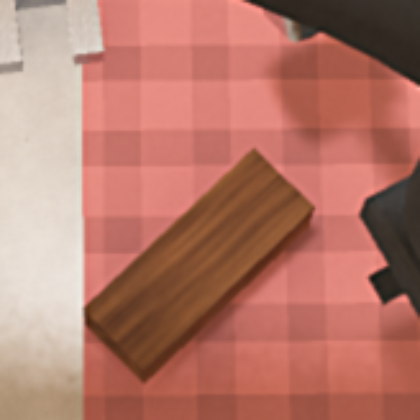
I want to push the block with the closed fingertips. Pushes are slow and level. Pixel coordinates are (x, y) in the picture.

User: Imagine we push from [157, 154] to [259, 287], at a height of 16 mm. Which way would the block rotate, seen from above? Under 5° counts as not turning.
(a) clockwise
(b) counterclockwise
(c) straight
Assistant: a
